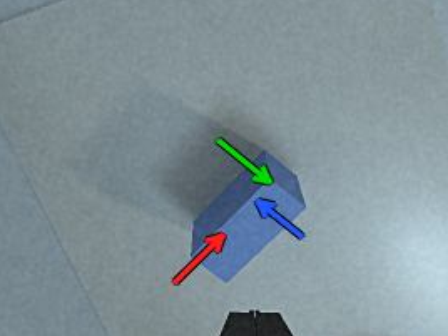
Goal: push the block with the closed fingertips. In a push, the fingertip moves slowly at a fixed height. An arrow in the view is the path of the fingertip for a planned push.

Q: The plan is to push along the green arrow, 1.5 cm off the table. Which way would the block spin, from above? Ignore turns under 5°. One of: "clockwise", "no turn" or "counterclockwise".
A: clockwise
